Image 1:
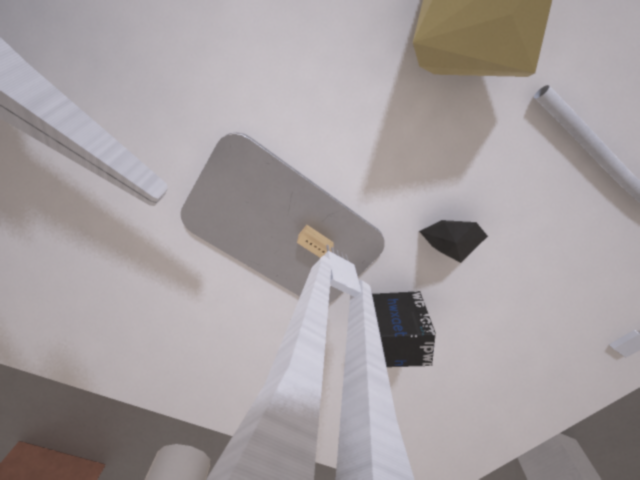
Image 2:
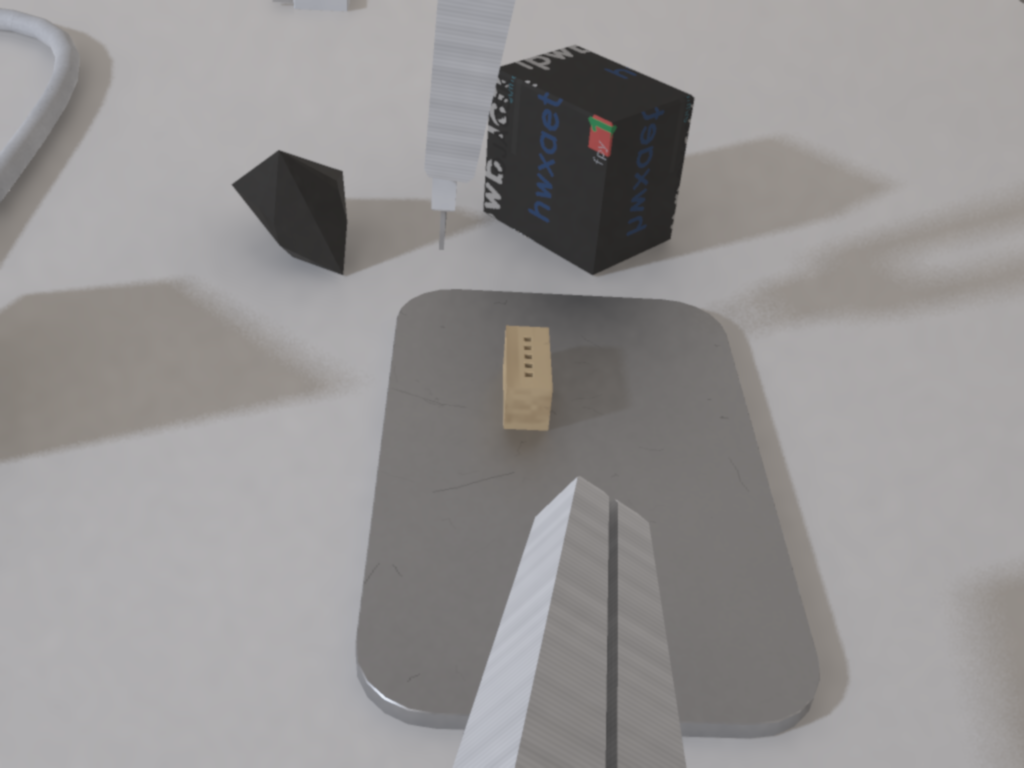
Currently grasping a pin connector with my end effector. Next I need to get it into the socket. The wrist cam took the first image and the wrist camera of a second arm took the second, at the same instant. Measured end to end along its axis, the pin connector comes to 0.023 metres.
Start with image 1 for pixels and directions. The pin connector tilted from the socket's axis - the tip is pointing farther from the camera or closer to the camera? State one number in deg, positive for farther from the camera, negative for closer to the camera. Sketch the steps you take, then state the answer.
Tip at (336, 250)
20 mm back along its center line: (343, 283)
If it were straight, that would be at (336, 278)
The difference has a component of 4.7 px farther from the camera
At about 2.14 px/mm, that's 4.7 / 2.14 = 2.2 mm
Its tail end leans asin(2.2 / 20) = 6° that way, so its tip points closer to the camera
=> -6

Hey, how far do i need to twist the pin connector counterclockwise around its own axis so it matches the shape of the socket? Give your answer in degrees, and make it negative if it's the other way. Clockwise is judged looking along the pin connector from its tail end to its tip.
0

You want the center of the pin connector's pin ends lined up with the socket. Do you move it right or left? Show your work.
Tip at (336, 250), socket at (315, 246)
Gap along the axis ≈ 20.4 mm
Pushed straight in, it lands at (336, 228)
Its miss has a component of 20.2 px right
Scale that way ≈ 2.0 px/mm
Offset = 20.2 / 2.0 = 10.1 mm
=> Left

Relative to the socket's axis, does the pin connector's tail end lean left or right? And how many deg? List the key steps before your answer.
Tip at (336, 250)
20 mm back along its center line: (343, 283)
If it were straight, that would be at (336, 278)
The difference has a component of 7.4 px right
At about 2.66 px/mm, that's 7.4 / 2.66 = 2.8 mm
Its tail end leans asin(2.8 / 20) = 8° that way, so its tip points left
=> 8° right

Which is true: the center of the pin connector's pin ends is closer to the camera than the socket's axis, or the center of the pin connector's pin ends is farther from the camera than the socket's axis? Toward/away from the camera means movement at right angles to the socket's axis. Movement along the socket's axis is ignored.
Closer

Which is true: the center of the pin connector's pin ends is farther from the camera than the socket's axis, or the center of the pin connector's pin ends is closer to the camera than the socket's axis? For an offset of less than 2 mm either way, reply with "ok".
Closer
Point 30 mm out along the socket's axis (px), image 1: (310, 283)
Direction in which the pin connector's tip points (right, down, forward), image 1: [-0.09, -0.59, 0.80]
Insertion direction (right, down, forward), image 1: [0.05, -0.50, 0.87]
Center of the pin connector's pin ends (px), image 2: (442, 238)
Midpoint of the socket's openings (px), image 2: (528, 356)
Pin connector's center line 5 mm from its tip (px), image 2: (443, 207)
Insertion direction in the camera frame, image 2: [-0.07, 0.80, 0.60]
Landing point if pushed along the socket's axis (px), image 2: (438, 344)
